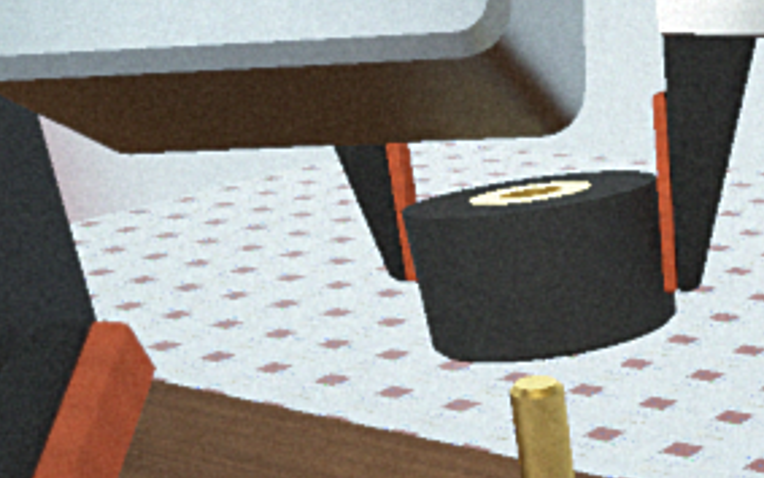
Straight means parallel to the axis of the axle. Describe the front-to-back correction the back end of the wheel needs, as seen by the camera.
Leaning toward the camera

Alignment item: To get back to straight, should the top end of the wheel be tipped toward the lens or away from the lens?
The top end should be tipped 4.9° toward the lens.

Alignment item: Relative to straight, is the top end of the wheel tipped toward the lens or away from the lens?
The top end is tipped 4.9° away from the lens.

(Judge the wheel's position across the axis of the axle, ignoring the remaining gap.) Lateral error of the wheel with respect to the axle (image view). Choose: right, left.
Right

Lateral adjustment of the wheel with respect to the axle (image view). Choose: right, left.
Left

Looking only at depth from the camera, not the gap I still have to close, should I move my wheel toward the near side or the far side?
Toward the far side.

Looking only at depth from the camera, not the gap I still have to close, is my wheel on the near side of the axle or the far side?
It's on the near side.

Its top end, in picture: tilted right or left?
left

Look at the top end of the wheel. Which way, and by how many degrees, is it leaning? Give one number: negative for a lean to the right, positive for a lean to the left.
+3.9°

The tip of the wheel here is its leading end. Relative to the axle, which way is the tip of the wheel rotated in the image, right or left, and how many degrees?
Right, 3.9 degrees
